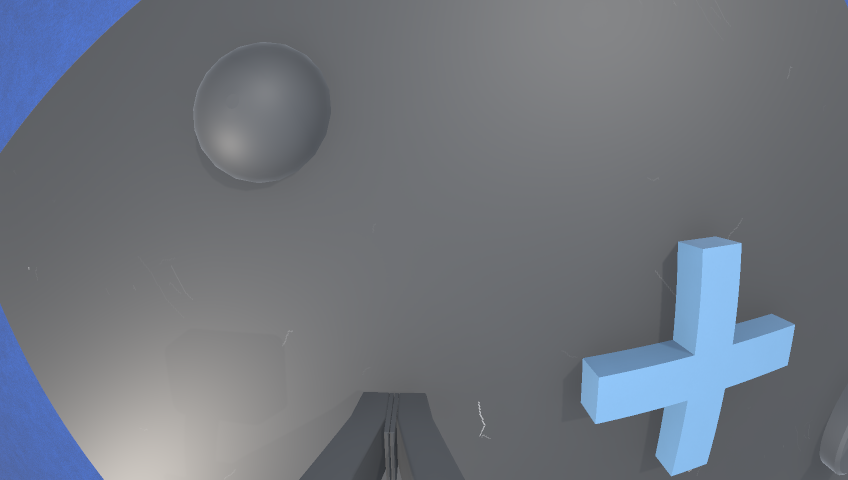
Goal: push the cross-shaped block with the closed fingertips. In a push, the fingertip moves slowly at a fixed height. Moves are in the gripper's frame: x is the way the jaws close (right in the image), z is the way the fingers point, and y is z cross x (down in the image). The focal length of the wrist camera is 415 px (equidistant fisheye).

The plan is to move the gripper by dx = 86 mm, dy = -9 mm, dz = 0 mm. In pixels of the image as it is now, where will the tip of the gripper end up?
(621, 386)

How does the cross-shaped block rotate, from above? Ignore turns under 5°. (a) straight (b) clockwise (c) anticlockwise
a

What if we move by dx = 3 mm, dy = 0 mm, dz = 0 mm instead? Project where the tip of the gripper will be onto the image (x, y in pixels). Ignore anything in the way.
(404, 417)

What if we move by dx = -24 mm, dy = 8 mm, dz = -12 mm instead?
(324, 449)
